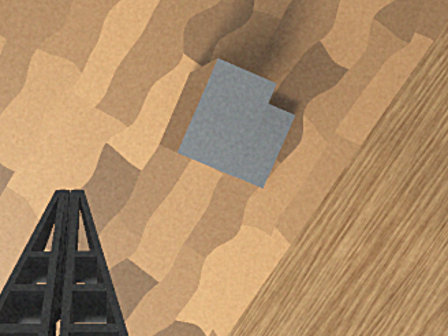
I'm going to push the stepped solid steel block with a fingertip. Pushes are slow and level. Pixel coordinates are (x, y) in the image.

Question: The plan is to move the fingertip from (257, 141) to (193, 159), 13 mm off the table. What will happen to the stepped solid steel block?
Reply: It slides, and turns clockwise by about 20° (seen from above).
